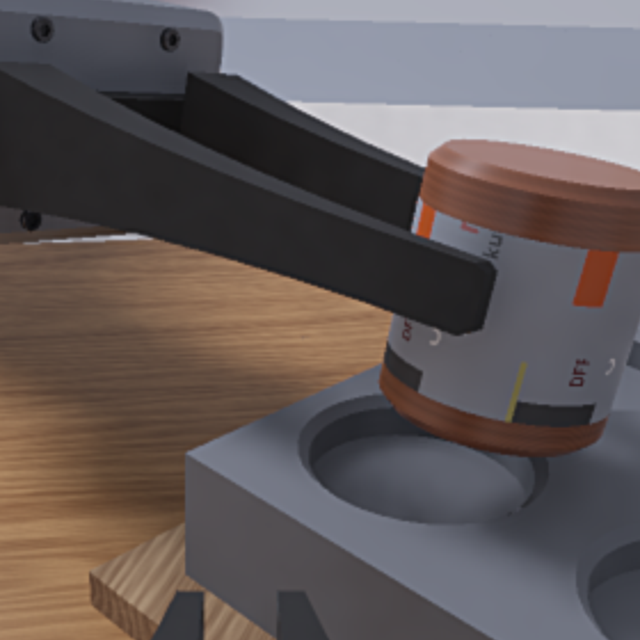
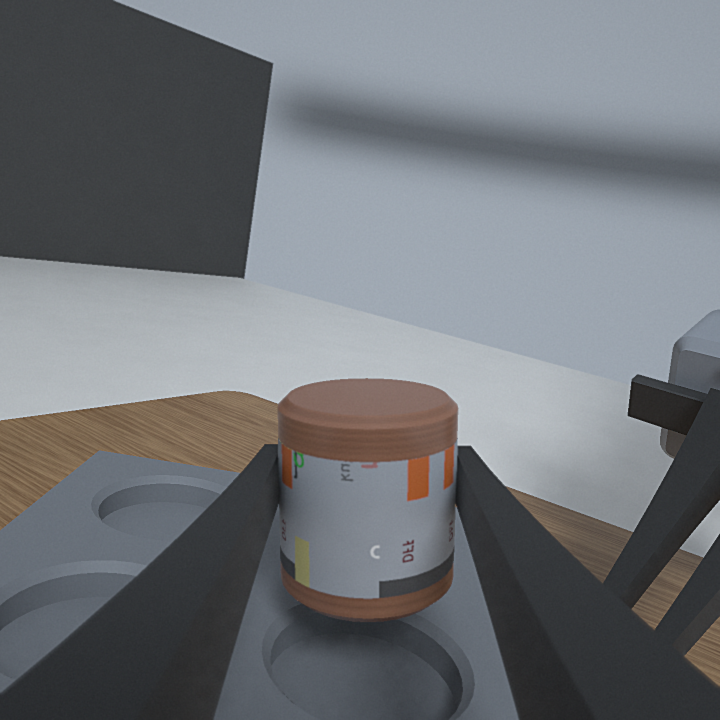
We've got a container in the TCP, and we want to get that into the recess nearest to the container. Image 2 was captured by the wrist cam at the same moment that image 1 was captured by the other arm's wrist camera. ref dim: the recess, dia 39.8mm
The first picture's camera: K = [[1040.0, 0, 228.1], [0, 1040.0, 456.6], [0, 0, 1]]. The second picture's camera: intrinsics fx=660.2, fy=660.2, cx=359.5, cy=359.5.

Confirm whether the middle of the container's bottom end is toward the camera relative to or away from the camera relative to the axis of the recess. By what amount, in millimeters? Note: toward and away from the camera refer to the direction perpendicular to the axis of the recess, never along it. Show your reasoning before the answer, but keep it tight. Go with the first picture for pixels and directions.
The first picture: bottom at (486, 412), recess at (421, 452)
The second picture: bottom at (366, 578), recess at (368, 656)
Let g be the gap along the axis, d the offset away from the first picture's camera, and s the offset to the right in the first picture
s ≈ 9.7 mm
In the first picture it looks 8.0 mm out along the axis: 0.86 g + 0.51 d - 0.02 s = 8.0
In the second picture it looks 14.9 mm out along the axis: 0.83 g - 0.35 d + 0.43 s = 14.9
Solving: g = 11.5 mm, d = -3.3 mm
Answer: 3.3 mm toward

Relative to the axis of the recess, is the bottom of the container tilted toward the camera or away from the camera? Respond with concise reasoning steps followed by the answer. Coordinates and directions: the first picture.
If it were straight, the container would be seen about 62° from end-on
It's seen about 70° from end-on
Its back end leans 70 - 62 = 8° away from the camera, so its bottom points toward the camera
Answer: Toward

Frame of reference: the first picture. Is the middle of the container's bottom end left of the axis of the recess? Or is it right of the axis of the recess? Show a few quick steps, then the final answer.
Bottom at (486, 412), recess at (421, 452)
Gap along the axis ≈ 11.5 mm
Pushed straight in, it lands at (475, 470)
Its miss has a component of 56.6 px right
Scale that way ≈ 5.86 px/mm
Offset = 56.6 / 5.86 = 9.7 mm
Answer: Right

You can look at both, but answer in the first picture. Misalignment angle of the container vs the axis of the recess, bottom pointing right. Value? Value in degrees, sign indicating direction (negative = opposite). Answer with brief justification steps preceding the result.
Bottom at (486, 412)
30 mm back along its center line: (534, 235)
If it were straight, that would be at (516, 239)
The difference has a component of 18.0 px right
At about 6.78 px/mm, that's 18.0 / 6.78 = 2.7 mm
Its back end leans asin(2.7 / 30) = 5° that way, so its bottom points left
Answer: -5

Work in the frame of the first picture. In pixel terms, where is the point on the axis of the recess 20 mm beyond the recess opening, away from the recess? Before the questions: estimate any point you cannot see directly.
(435, 350)

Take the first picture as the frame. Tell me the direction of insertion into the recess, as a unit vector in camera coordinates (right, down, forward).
[-0.02, 0.85, 0.53]

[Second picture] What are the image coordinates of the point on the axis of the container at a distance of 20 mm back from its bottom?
(367, 491)

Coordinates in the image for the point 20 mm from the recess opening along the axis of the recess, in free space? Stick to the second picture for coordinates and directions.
(385, 567)

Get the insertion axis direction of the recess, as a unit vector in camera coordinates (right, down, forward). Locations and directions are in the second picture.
[-0.16, 0.97, 0.18]

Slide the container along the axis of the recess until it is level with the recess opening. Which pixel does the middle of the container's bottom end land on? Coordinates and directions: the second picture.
(358, 626)

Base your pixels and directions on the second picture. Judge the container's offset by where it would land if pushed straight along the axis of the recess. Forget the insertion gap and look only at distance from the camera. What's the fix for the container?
Move it toward the camera.

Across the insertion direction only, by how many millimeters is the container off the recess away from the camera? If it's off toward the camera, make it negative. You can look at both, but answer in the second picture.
+9.7 mm
